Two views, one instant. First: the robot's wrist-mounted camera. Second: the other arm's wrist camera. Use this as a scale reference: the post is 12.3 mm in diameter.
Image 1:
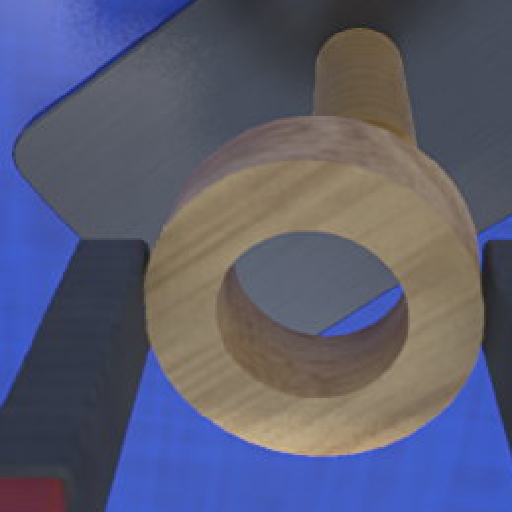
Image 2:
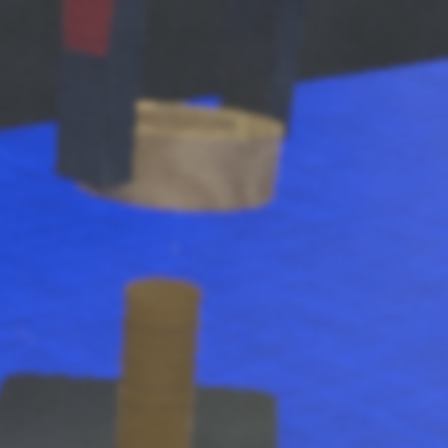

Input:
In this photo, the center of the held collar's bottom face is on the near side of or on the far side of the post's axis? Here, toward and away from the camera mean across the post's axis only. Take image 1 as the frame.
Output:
Far side
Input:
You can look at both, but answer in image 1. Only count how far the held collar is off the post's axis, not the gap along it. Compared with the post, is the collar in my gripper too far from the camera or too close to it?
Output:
It's too far from the camera.
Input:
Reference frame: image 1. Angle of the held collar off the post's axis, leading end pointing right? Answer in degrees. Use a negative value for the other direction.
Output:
+4
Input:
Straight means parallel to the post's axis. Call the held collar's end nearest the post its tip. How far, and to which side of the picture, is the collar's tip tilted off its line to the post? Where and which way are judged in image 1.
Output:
4° to the right
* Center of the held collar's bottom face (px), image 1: (321, 260)
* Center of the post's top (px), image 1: (365, 170)
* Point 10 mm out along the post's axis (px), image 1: (368, 210)
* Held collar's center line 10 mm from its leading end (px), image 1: (312, 311)
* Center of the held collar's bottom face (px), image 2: (172, 189)
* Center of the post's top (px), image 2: (163, 289)
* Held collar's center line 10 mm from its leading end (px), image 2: (179, 126)
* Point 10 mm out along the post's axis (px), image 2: (167, 228)
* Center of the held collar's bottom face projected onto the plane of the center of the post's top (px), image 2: (166, 278)
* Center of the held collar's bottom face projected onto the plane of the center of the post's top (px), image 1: (322, 197)
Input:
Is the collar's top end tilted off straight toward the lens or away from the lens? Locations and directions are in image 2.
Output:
Away from the lens, 3 degrees.
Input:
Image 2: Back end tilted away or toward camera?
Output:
away
